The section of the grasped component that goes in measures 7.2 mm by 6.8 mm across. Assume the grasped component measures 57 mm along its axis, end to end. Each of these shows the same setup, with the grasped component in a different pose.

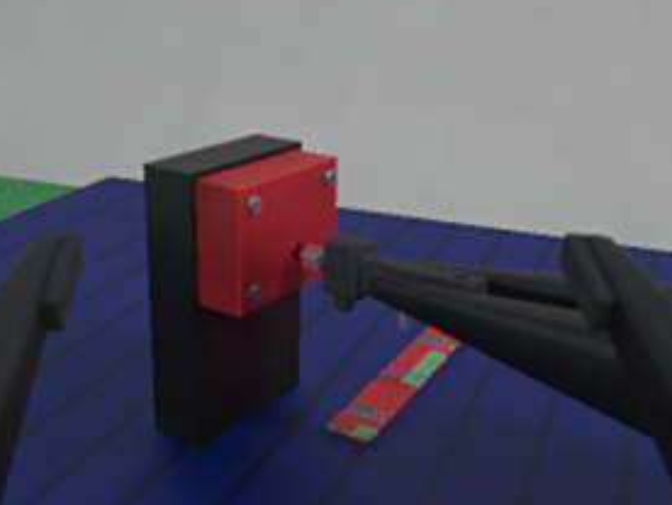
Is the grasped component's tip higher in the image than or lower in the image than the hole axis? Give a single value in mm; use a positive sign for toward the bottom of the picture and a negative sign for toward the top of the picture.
0
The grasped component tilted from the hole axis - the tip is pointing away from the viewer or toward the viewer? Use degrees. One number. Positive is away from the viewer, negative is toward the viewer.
0
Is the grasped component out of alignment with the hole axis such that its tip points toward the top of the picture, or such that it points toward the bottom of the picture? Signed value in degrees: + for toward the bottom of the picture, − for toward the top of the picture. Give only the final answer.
0
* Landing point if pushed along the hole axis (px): [298, 252]
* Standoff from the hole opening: 3 mm

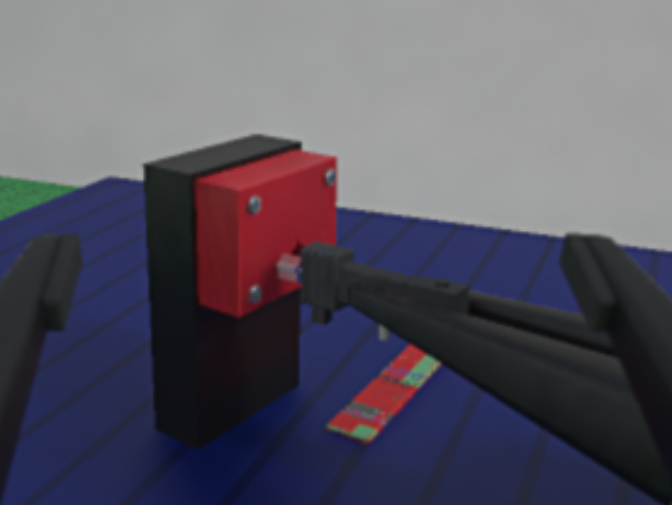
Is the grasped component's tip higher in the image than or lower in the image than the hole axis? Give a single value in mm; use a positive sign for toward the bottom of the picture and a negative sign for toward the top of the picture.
5
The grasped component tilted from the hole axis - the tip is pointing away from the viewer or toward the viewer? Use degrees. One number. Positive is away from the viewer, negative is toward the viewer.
-1
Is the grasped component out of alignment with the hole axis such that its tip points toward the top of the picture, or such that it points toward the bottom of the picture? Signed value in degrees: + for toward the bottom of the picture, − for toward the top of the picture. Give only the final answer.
2
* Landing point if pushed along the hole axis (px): [275, 263]
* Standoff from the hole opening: 3 mm

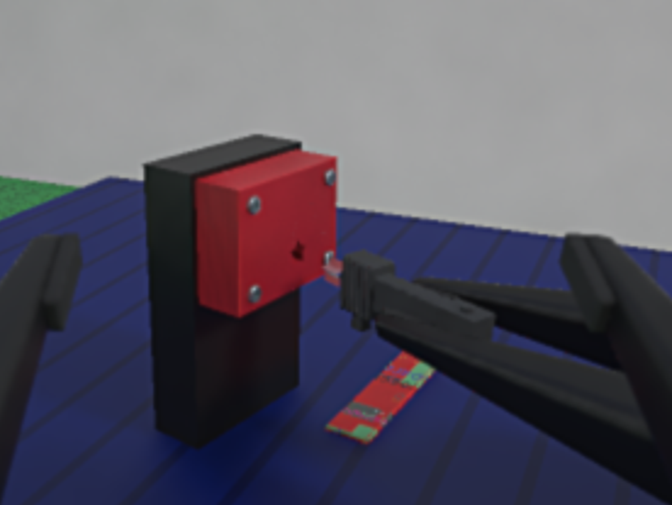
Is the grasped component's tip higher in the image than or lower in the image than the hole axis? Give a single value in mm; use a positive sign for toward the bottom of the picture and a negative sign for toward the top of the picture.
2
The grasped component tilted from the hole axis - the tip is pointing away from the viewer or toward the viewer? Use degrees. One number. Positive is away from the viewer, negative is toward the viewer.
11
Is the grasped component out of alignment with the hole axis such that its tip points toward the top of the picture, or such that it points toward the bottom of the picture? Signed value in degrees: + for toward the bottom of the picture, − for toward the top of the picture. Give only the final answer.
-7
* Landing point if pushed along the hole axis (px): [302, 261]
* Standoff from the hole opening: 10 mm
